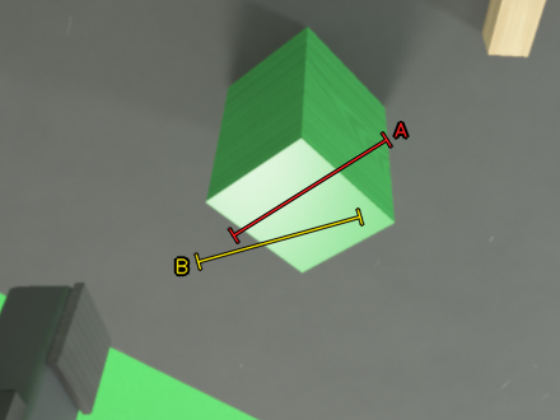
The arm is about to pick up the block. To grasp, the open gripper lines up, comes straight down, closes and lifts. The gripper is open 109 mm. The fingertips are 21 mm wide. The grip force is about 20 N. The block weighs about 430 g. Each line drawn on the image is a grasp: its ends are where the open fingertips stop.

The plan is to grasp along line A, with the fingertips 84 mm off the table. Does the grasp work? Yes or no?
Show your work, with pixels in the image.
Open fingertips: (233, 235) and (386, 139)
Way in: clear.
The fingers overlap it by 16 mm from their tips.
Width at the pads: 64 mm
Once gripped, the pads press on it head-on.
Weight: about 430 g
Center of mass: (304, 149), 2 mm horizontally from the middle of where it's gripped
The pads can hold that.
Answer: Yes
